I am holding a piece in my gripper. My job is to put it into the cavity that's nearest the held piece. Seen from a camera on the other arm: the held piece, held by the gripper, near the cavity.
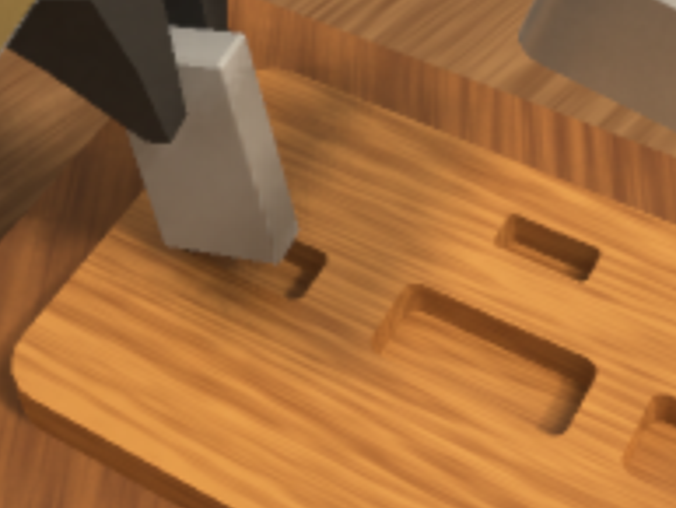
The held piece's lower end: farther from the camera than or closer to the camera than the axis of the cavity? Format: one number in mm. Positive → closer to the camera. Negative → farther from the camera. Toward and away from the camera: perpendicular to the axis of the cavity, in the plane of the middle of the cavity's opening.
+1.5
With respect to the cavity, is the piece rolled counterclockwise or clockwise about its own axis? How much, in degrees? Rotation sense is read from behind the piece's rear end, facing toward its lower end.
counterclockwise, 8 degrees
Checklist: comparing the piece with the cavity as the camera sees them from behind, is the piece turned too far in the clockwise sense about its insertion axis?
No
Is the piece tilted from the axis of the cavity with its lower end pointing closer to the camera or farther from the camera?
closer
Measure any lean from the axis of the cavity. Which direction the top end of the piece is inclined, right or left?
It is inclined to the left.
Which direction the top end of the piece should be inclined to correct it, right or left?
It should be inclined to the right.
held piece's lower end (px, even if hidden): [232, 239]
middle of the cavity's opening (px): [253, 250]
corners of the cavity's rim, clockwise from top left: [212, 201], [332, 255], [298, 303], [176, 246]
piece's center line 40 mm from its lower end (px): [183, 80]
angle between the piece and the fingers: 11 degrees
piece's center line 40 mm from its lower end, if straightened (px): [211, 101]
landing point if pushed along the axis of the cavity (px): [235, 259]
